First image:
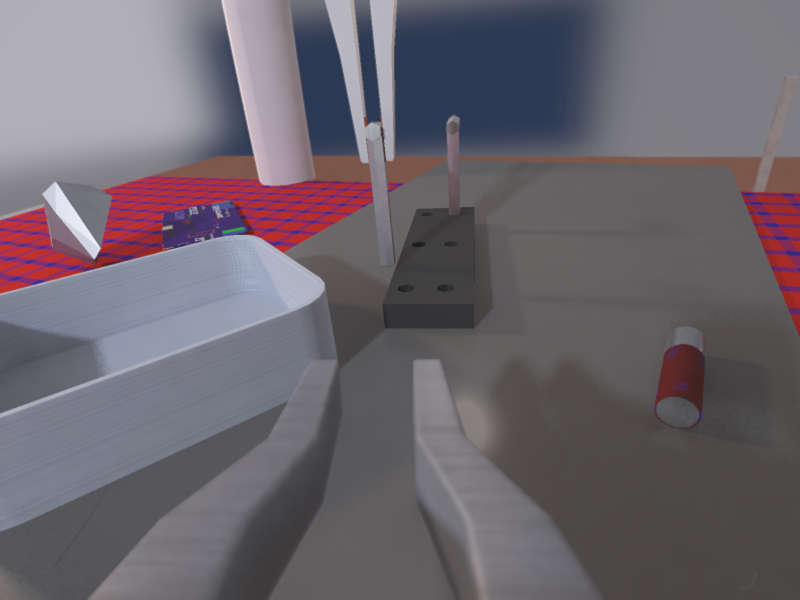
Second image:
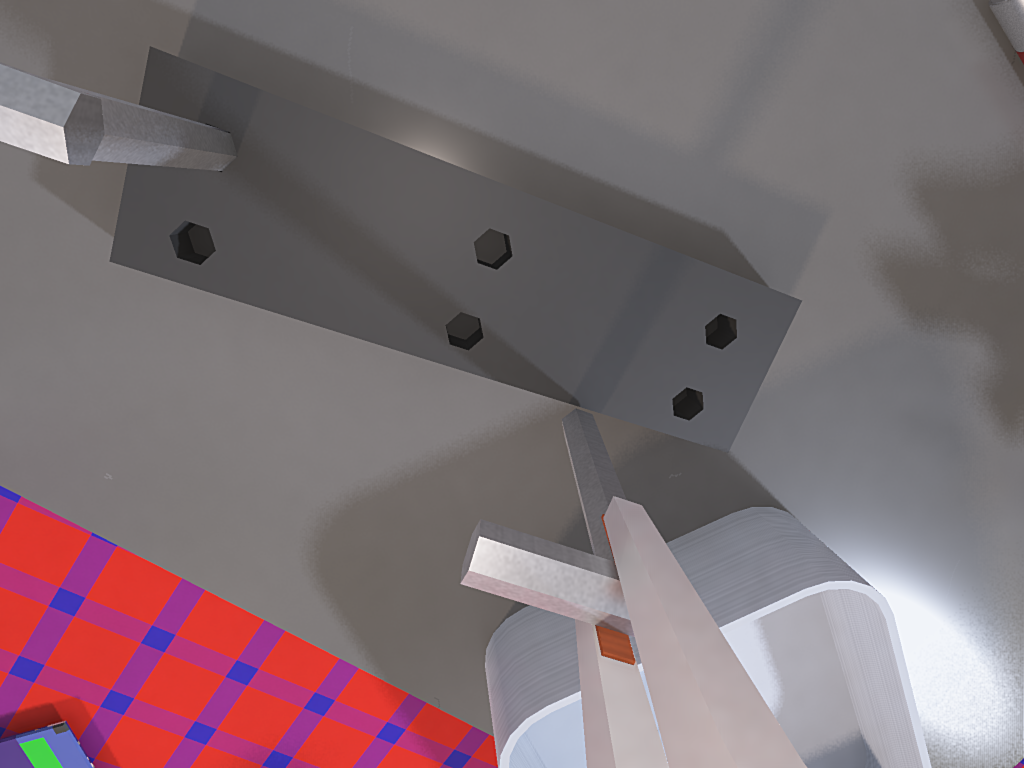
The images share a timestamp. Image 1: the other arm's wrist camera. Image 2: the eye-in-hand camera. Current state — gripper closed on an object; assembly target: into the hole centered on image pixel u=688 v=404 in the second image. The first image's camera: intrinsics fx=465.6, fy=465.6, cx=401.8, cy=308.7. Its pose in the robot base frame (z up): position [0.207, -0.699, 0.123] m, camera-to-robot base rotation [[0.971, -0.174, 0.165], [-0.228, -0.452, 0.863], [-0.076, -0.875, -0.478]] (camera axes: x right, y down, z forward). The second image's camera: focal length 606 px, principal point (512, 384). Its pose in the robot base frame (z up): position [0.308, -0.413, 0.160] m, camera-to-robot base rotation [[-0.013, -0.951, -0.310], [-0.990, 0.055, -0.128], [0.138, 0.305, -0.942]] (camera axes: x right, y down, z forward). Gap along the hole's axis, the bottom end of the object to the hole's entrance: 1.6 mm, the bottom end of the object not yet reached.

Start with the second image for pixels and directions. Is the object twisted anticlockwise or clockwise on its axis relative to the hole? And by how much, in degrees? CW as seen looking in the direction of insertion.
0.0°
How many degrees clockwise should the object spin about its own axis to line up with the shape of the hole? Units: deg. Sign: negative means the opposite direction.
0.0
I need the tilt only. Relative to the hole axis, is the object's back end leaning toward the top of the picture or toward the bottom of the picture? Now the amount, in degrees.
0.7° up
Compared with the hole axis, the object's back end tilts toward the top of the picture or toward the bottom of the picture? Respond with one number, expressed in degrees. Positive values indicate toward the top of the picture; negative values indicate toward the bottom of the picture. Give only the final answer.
0.7
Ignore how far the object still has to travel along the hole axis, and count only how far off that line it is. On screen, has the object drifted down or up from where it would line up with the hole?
Down
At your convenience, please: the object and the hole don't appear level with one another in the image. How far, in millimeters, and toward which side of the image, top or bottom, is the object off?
Toward the bottom, 3.5 mm
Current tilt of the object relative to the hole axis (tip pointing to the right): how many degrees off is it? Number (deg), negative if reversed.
7.3
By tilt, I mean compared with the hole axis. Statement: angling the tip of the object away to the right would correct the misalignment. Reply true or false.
false
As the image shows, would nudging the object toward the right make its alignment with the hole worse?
No
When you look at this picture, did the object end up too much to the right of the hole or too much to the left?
left
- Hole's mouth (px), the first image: (406, 288)
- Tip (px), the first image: (388, 265)
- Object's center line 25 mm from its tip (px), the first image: (383, 222)
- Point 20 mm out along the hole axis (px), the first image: (403, 253)
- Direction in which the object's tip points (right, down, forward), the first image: [0.09, 0.93, 0.36]
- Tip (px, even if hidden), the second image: (578, 424)
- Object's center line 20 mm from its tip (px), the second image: (587, 455)
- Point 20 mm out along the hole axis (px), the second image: (722, 432)
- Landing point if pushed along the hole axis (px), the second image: (576, 421)
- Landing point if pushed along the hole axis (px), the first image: (388, 267)
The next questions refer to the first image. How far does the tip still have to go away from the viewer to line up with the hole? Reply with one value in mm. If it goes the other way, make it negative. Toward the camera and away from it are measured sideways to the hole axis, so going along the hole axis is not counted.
-29.7
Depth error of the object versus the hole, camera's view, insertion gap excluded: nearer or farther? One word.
farther
